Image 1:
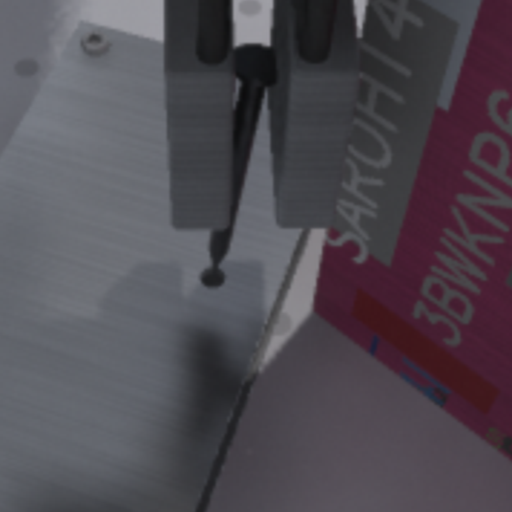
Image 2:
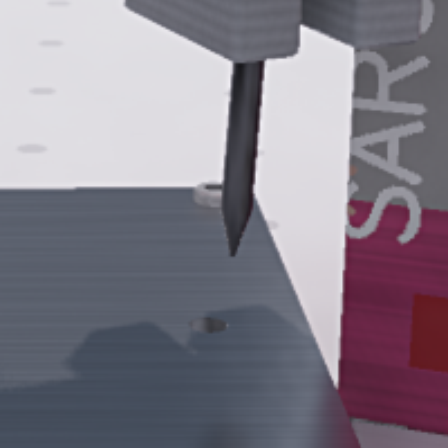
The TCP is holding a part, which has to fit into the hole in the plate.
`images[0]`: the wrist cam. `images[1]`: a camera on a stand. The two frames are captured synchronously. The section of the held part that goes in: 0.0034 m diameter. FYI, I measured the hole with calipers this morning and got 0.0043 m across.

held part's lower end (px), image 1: x=214, y=269
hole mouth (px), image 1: x=212, y=277
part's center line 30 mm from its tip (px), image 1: x=246, y=118
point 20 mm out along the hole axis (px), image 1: x=213, y=204
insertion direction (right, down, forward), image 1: [0.00, 0.50, 0.87]
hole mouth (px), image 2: x=208, y=325
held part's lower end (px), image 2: x=232, y=256
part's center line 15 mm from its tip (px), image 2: x=244, y=115
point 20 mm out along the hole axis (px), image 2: x=213, y=150
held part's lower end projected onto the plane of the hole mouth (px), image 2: x=229, y=340
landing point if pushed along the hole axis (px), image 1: x=213, y=301

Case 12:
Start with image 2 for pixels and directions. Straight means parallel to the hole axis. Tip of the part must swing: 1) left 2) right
2

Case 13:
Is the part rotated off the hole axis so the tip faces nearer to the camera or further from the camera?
nearer

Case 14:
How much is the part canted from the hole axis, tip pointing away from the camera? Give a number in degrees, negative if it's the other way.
-11

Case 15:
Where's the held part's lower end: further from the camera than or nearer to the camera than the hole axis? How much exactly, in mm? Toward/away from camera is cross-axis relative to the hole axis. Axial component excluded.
nearer, 4.1 mm

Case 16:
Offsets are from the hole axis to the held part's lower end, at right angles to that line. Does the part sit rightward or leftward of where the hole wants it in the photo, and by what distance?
Rightward, 2.3 mm

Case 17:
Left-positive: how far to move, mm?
2.3 mm

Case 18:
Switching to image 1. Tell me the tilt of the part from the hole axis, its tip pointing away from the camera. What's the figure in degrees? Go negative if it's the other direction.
-9

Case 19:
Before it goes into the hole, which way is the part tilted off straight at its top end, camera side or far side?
Far side

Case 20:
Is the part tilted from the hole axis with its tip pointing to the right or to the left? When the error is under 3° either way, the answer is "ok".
left

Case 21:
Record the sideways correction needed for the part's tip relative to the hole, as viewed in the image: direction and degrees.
Right, 8°
